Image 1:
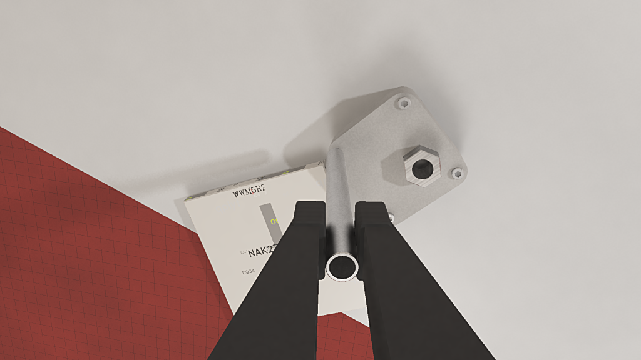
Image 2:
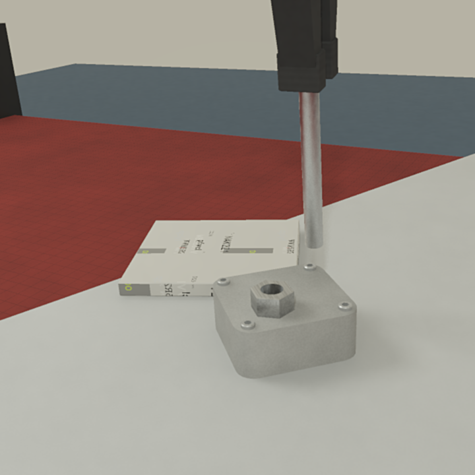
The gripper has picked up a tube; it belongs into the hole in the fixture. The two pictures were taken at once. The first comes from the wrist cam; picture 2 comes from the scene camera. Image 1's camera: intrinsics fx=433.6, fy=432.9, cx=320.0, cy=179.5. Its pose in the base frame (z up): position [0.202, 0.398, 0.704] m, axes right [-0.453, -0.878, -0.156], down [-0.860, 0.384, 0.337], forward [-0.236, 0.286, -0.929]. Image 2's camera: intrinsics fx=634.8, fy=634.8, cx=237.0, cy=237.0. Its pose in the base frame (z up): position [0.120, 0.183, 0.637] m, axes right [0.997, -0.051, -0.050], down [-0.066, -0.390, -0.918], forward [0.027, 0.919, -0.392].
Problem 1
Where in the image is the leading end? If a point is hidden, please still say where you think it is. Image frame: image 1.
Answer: (335, 156)

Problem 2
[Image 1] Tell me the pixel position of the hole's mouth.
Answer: (422, 169)

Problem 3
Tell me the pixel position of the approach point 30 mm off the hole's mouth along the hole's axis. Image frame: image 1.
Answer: (427, 193)

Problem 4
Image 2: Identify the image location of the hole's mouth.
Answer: (271, 289)

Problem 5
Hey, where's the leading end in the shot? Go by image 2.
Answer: (314, 244)

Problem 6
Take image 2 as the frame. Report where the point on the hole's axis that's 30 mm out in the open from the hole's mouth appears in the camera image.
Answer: (269, 220)

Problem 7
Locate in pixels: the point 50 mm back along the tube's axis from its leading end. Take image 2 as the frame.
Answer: (310, 141)

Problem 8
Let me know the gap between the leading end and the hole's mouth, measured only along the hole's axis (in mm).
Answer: 4 mm

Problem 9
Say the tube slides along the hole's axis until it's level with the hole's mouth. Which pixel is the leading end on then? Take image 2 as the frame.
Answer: (314, 252)

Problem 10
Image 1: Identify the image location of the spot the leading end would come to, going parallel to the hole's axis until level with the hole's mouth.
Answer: (336, 154)

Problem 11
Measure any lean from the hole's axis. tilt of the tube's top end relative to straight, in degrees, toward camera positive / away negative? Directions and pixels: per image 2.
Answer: +8°

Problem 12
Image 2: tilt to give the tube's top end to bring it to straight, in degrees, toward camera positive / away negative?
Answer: -8°

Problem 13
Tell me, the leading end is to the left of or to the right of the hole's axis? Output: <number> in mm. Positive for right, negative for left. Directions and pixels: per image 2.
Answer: 18

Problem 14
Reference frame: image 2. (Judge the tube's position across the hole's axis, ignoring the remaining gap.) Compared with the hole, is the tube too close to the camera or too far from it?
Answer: Too far

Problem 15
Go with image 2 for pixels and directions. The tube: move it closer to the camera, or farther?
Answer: Closer

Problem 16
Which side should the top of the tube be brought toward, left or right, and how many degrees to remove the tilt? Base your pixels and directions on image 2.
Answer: Right, 2°

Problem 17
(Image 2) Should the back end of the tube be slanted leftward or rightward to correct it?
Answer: It should be slanted rightward.

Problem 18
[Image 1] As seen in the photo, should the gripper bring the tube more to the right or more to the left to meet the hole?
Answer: It should bring it more to the right.

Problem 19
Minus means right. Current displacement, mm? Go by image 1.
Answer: 39 mm
